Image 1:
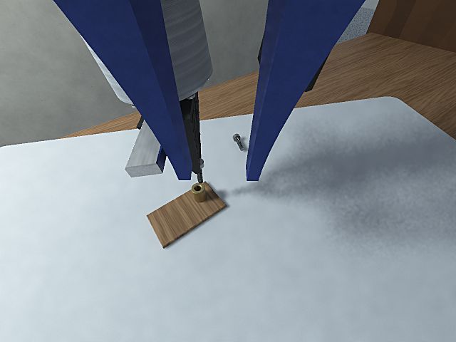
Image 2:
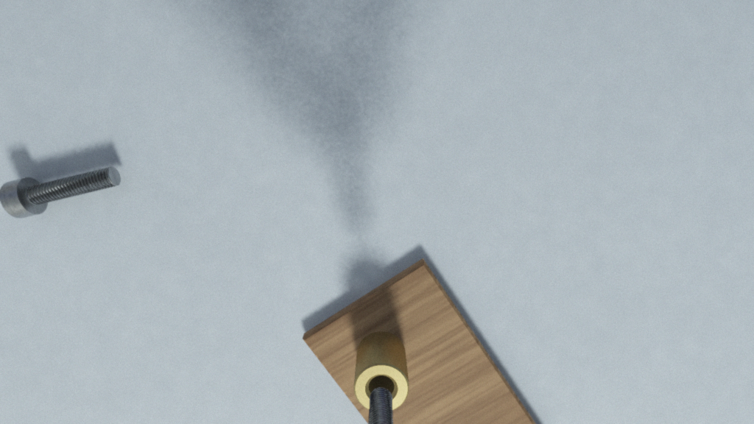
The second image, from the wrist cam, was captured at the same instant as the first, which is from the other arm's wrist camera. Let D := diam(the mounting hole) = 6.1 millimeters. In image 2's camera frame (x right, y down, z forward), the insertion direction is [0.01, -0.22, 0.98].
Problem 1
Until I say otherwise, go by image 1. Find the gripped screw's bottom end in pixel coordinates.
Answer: [200, 181]
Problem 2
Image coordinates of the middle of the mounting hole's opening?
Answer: [197, 187]
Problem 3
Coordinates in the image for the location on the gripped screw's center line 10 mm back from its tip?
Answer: [199, 174]
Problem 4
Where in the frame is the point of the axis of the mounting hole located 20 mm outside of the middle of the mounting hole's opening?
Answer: [194, 174]
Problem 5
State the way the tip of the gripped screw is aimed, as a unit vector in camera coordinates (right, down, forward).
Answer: [-0.02, 0.67, 0.74]
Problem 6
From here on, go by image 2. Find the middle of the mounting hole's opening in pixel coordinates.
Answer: [381, 388]
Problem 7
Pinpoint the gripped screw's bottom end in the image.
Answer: [380, 397]
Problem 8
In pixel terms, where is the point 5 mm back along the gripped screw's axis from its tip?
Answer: [380, 410]
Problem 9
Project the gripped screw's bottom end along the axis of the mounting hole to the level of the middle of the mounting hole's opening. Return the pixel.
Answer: [380, 374]
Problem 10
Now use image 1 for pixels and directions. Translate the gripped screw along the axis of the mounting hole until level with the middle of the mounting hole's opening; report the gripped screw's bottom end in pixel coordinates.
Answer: [201, 187]
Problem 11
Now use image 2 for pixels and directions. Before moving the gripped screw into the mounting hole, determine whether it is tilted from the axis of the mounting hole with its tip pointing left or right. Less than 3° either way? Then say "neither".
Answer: neither
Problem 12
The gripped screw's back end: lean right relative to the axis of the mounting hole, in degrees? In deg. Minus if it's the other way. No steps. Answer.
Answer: -1
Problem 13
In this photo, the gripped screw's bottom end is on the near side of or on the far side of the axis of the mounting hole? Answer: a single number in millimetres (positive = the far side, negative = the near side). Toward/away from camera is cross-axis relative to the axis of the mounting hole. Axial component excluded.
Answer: -3.8
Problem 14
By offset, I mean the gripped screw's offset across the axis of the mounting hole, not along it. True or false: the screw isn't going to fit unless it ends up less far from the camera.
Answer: False
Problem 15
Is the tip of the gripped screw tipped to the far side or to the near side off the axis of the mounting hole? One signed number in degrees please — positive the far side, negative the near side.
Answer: 4
